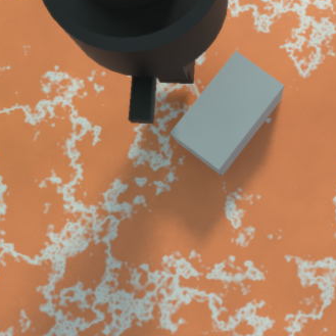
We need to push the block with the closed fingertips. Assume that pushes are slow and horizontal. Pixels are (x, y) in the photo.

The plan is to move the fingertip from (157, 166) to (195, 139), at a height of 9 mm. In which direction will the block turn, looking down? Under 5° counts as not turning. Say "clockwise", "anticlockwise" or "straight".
straight
